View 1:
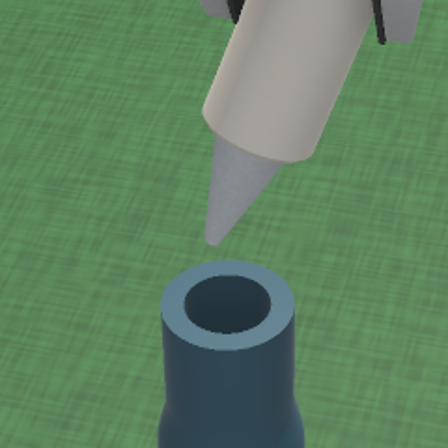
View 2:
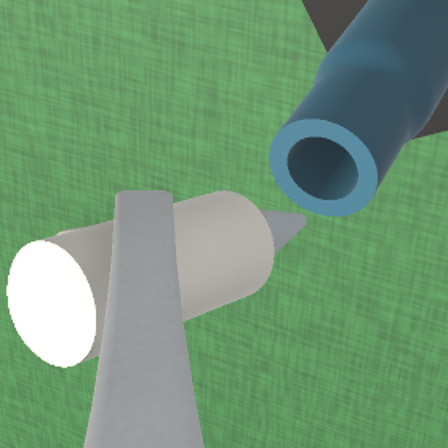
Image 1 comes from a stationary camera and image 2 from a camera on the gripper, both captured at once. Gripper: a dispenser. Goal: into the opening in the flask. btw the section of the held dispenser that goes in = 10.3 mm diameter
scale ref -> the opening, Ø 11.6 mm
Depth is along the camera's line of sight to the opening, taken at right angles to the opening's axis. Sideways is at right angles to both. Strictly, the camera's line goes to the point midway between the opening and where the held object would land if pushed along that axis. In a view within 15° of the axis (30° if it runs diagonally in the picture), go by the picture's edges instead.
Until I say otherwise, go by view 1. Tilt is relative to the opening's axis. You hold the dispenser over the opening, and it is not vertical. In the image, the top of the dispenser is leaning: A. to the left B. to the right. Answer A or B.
B
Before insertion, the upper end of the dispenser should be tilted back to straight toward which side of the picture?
Left
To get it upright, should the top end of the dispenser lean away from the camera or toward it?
toward
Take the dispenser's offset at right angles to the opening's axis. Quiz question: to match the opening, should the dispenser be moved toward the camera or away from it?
Away from it
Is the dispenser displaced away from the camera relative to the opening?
No
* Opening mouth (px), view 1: [227, 303]
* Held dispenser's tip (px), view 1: [211, 241]
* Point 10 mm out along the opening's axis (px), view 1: [225, 246]
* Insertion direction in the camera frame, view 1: [0.04, 0.78, 0.62]
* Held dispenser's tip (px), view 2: [300, 220]
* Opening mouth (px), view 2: [322, 169]
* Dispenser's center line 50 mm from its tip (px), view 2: [50, 304]
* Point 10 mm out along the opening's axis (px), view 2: [298, 204]
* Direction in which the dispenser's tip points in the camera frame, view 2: [0.68, -0.19, 0.71]
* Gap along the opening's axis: 11.5 mm
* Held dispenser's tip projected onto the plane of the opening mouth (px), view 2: [327, 179]
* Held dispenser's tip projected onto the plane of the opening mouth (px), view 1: [213, 307]
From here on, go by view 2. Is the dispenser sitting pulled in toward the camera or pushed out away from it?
Pushed out away from the camera, 1.1 mm.
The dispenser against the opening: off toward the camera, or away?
away
